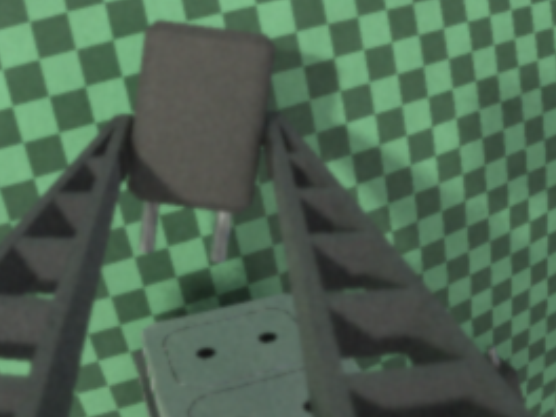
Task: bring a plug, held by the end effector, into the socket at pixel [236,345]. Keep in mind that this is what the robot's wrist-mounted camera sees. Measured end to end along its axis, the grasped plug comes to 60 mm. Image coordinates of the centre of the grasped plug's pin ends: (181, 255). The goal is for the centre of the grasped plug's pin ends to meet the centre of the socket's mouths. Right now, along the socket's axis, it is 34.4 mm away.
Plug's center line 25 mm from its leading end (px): (193, 165)
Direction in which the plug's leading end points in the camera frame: [-0.14, 0.98, 0.11]
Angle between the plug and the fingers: 104.6 deg
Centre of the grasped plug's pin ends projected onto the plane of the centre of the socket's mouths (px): (198, 360)
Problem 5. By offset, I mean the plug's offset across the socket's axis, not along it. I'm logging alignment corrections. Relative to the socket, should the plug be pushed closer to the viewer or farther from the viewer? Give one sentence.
It should be pushed farther from the viewer.
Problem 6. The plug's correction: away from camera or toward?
Away from the camera.
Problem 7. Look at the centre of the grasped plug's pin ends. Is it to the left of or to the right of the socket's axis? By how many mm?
11.7 mm left
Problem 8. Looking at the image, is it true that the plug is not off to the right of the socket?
Yes
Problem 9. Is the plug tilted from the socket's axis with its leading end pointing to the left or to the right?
Left
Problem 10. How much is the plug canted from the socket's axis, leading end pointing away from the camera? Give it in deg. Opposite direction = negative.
-2.4
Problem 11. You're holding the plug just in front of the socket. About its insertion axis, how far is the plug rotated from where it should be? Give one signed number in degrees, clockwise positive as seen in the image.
+15.1°
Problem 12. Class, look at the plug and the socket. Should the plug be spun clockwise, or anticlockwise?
anticlockwise
